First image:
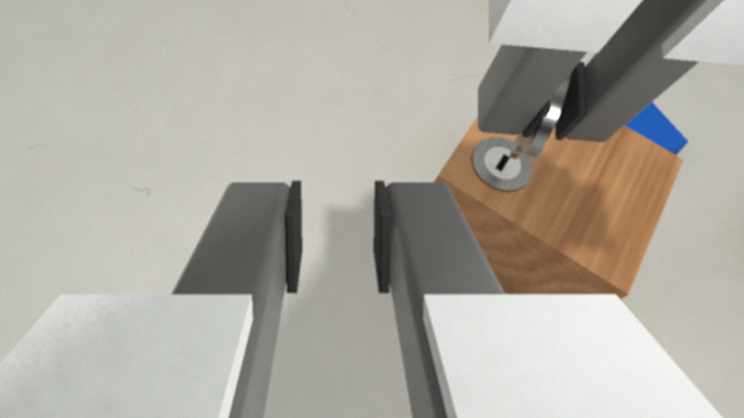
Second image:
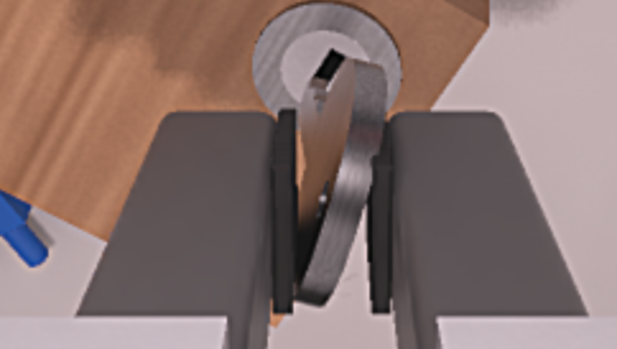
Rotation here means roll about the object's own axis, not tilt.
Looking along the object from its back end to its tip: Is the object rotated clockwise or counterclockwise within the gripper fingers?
clockwise
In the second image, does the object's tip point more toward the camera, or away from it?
away
